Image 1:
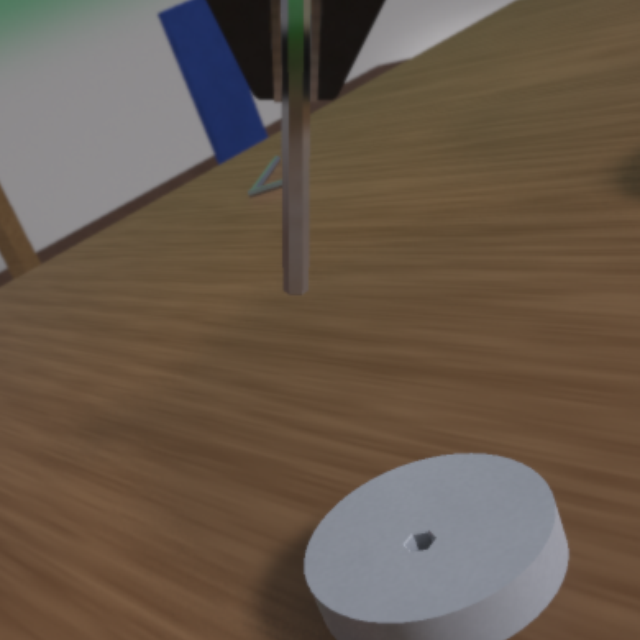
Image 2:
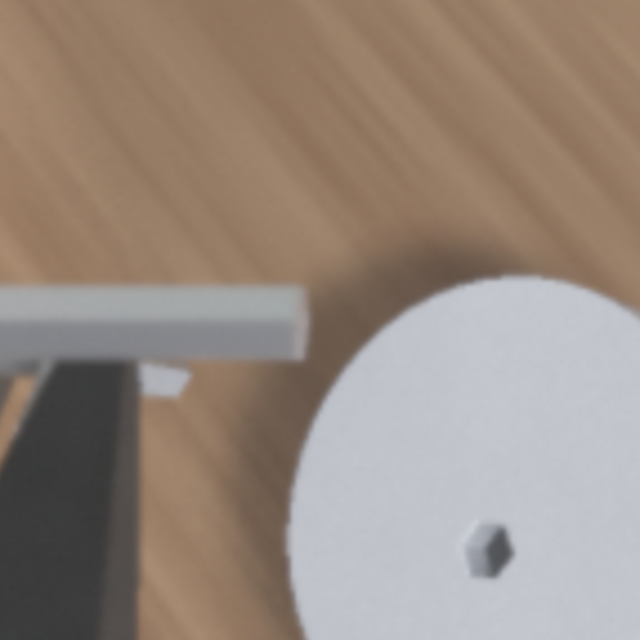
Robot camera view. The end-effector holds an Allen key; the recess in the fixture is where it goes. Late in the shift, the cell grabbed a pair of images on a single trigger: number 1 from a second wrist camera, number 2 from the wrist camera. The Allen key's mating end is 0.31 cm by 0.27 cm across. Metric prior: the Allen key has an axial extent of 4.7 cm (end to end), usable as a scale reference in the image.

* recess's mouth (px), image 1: x=419, y=541
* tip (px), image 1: x=295, y=291
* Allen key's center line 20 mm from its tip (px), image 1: x=295, y=124
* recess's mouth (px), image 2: x=486, y=550
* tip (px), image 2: x=165, y=373
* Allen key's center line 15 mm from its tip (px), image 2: x=96, y=360
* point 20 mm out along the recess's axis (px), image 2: x=339, y=536
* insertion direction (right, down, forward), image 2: [0.35, 0.31, 0.89]
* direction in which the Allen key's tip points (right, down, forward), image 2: [0.00, 0.26, 0.97]
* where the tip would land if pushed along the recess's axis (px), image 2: x=438, y=425
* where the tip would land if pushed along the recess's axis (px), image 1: x=383, y=512

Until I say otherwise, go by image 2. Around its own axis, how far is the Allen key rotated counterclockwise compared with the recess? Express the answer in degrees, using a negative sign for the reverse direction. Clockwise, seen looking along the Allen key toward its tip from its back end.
+8

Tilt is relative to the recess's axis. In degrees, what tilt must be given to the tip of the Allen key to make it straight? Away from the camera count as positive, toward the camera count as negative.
-21°

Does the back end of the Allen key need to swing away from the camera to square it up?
Yes

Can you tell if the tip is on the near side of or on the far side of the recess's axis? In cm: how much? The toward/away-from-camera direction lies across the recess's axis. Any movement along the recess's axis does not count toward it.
far side, 0.5 cm

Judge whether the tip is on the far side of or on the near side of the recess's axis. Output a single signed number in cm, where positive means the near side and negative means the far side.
-0.5

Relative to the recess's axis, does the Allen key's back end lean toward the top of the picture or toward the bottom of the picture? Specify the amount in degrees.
down, 1°

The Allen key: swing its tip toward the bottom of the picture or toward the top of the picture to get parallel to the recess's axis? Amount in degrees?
down, 1°

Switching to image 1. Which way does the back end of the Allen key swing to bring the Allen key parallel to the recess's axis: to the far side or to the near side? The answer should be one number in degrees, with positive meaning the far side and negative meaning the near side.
+7
